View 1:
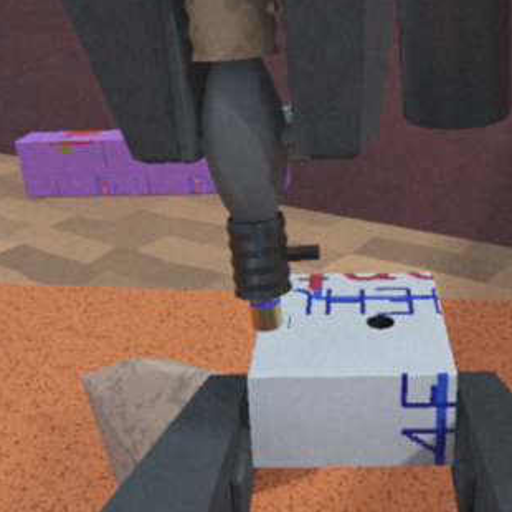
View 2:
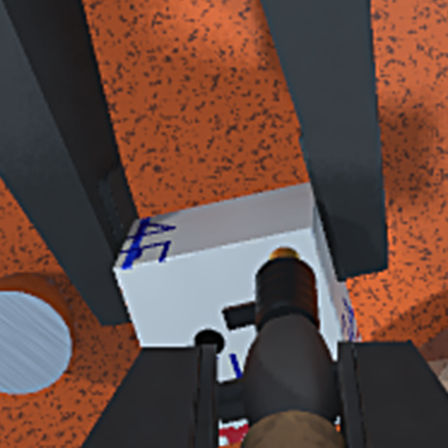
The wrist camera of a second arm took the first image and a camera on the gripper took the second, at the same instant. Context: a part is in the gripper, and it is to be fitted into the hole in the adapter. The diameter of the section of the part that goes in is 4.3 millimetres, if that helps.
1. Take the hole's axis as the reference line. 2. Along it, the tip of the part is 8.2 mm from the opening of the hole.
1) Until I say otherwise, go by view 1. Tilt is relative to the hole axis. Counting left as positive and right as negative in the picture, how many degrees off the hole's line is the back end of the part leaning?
4°

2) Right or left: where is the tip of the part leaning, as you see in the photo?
right

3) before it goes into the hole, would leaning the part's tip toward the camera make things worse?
yes

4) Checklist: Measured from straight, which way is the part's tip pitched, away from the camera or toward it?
The tip is pitched 5° toward the camera.

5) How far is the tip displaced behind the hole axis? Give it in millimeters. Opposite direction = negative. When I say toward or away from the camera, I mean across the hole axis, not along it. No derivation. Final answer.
-14

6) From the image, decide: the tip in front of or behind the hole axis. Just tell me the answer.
In front

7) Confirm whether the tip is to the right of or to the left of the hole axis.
Left
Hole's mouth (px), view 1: (380, 322)
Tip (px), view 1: (267, 325)
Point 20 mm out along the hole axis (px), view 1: (381, 205)
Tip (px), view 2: (284, 259)
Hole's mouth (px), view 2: (209, 342)
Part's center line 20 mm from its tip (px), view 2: (288, 353)
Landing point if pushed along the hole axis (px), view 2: (288, 231)
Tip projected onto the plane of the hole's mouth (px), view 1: (270, 376)
